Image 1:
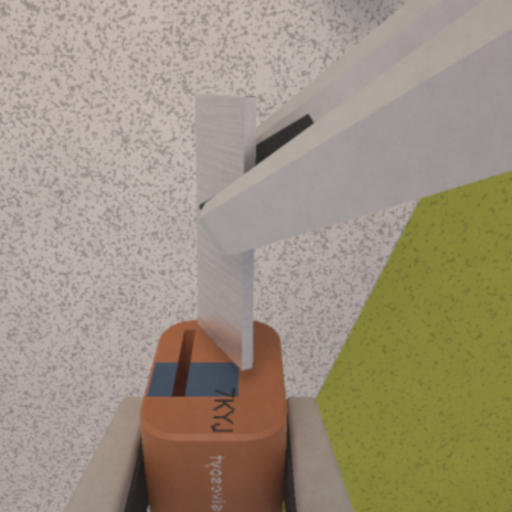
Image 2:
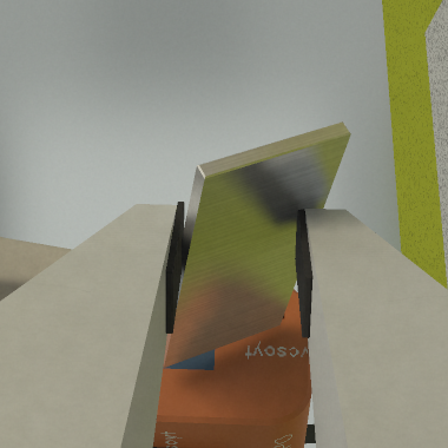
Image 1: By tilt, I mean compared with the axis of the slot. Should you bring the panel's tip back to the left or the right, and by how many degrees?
The right, 2°

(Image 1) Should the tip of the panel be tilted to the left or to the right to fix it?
The tip should be tilted to the right.

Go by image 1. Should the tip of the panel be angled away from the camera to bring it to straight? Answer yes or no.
yes

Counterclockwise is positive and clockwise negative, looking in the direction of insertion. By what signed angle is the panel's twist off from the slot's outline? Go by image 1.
+28°

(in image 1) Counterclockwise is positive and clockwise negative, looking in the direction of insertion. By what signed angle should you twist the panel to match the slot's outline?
-28°

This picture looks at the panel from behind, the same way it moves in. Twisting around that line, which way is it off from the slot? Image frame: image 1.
Counterclockwise.

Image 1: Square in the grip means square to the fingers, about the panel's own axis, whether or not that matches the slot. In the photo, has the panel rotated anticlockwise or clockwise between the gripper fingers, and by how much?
It has rotated 28° anticlockwise between the fingers.

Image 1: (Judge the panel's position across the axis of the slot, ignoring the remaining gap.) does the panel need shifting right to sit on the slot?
no

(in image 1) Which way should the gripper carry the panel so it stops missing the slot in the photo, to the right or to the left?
It should carry it to the left.
